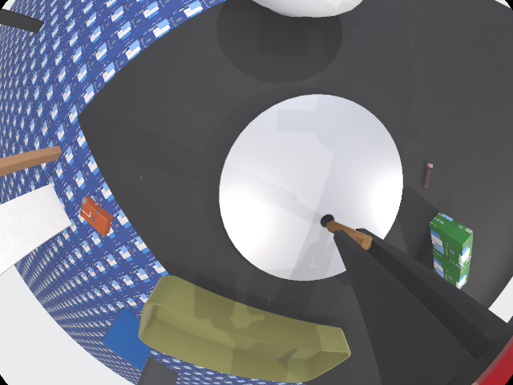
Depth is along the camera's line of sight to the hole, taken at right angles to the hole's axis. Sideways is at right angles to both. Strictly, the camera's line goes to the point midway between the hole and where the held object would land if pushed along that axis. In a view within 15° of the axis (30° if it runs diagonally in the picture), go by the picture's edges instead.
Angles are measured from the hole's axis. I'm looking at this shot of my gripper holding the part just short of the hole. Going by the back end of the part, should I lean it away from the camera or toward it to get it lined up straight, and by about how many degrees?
Away from the camera, 3°
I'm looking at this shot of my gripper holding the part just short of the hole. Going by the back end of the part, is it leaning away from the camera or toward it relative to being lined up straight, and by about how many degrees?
Toward the camera, 3°
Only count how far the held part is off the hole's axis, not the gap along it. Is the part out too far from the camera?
Yes
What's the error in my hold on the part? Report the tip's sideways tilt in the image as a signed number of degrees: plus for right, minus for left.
-15°
